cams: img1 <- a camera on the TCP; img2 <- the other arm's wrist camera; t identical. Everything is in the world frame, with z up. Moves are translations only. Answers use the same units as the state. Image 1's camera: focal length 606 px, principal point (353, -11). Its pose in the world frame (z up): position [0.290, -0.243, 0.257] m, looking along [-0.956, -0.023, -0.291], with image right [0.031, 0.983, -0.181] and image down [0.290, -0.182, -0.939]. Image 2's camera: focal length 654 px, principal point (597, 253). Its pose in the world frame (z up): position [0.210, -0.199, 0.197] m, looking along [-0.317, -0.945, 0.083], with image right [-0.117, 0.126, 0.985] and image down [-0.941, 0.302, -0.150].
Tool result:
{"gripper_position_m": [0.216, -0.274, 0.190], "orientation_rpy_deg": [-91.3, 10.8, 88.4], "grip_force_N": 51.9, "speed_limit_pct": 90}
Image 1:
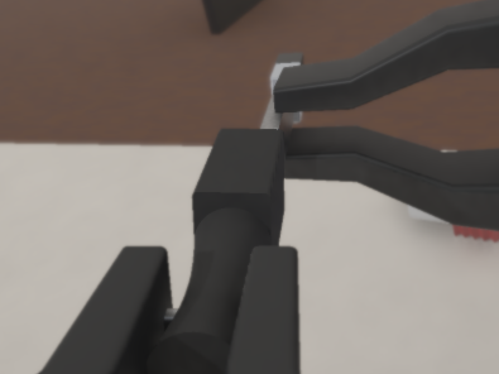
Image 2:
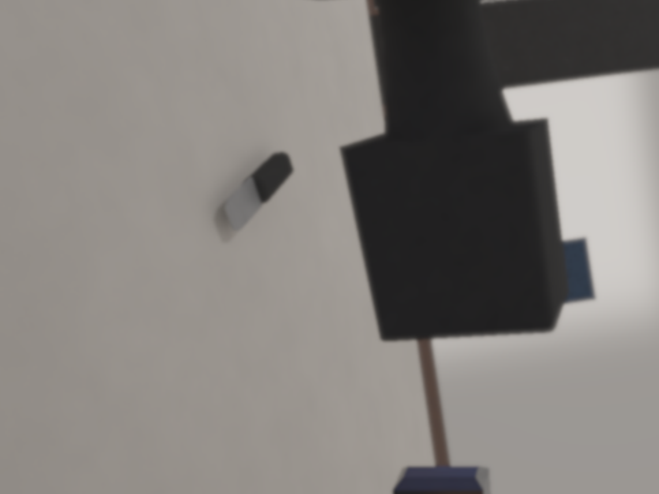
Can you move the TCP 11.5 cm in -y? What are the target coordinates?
[0.216, -0.389, 0.190]
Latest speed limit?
90%
